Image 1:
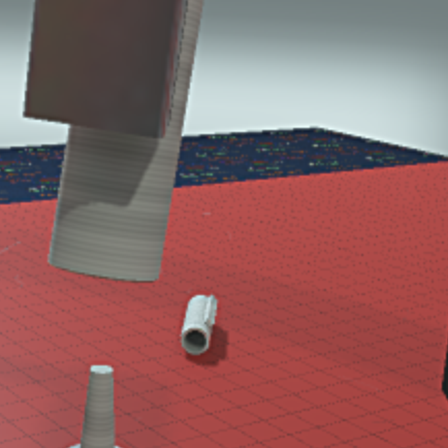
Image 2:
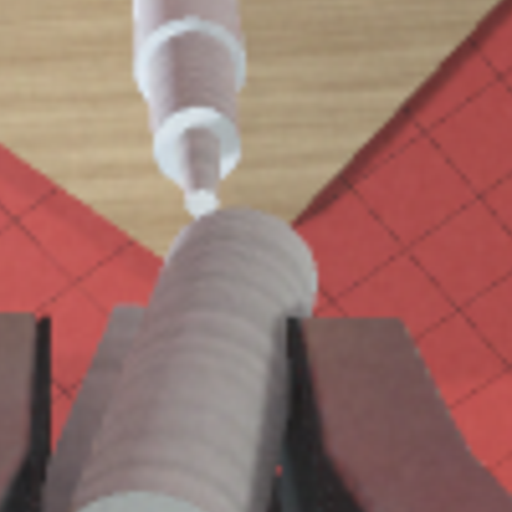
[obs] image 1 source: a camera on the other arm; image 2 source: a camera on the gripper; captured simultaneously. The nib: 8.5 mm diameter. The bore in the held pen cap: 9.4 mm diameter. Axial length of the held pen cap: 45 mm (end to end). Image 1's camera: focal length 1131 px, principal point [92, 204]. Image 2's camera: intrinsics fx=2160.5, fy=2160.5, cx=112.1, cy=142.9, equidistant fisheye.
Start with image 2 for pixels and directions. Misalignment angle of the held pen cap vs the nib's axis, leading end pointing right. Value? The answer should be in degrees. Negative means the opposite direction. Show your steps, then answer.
Leading end at [240, 277]
30 mm back along its center line: [185, 459]
If it were straight, that would be at [263, 496]
The difference has a component of 74.6 px left
At about 14.93 px/mm, that's 74.6 / 14.93 = 5.0 mm
Its back end leans asin(5.0 / 30) = 10° that way, so its leading end points right
Final answer: 10

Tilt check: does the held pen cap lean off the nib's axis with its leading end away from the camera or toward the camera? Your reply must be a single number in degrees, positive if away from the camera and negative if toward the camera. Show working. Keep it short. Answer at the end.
Leading end at [240, 277]
30 mm back along its center line: [185, 459]
If it were straight, that would be at [263, 496]
The difference has a component of 39.4 px toward the camera
At about 12.18 px/mm, that's 39.4 / 12.18 = 3.2 mm
Its back end leans asin(3.2 / 30) = 6° that way, so its leading end points away from the camera
Final answer: 6

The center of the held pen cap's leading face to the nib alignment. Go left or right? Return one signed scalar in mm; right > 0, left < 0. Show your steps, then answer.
Leading end at [240, 277], nib at [201, 203]
Gap along the axis ≈ 12.2 mm
Pushed straight on, it lands at [233, 205]
Its miss has a component of 30.9 px right
Scale that way ≈ 11.89 px/mm
Offset = 30.9 / 11.89 = 2.6 mm
Final answer: -2.6
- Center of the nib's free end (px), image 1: [101, 369]
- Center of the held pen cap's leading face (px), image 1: [102, 272]
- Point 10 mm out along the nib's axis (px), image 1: [105, 284]
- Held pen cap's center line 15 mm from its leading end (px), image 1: [124, 135]
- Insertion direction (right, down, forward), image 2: [0.00, -0.44, 0.90]
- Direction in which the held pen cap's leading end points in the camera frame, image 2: [0.18, -0.35, 0.92]
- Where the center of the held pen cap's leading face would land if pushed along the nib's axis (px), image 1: [97, 377]

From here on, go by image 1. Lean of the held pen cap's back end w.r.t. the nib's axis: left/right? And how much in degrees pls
Right, 6 deg

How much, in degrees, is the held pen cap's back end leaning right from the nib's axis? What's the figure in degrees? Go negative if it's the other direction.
6
